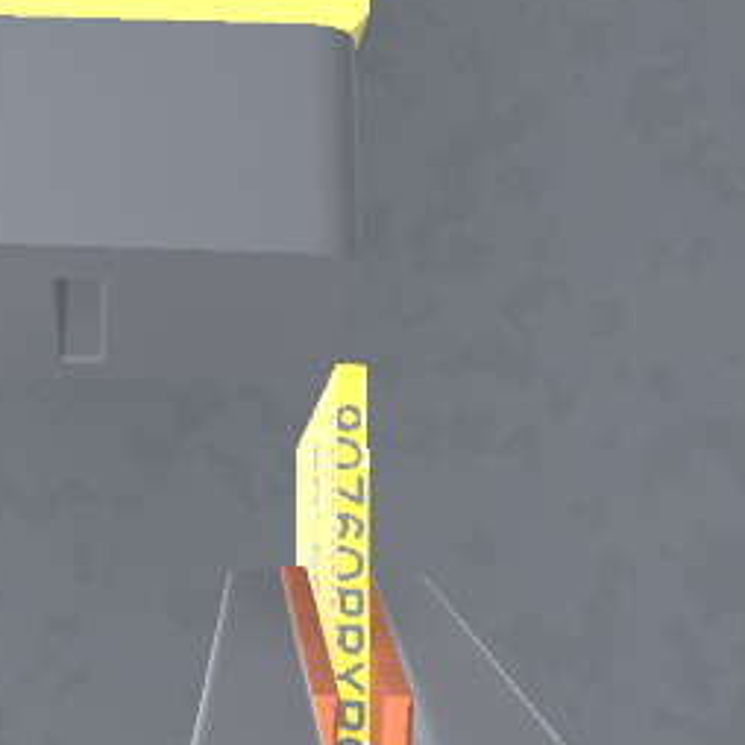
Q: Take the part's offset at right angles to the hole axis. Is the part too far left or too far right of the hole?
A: right

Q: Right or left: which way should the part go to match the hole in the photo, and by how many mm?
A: Left, 19.7 mm

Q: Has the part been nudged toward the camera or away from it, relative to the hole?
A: Toward it

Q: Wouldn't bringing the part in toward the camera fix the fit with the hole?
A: No

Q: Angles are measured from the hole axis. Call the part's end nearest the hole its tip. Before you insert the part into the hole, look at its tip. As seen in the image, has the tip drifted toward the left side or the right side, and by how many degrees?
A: The right side, 2 degrees

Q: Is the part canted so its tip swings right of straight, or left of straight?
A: Right

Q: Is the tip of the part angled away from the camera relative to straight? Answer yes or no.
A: yes

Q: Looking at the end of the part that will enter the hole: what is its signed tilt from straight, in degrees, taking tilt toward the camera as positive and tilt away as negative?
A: -4°
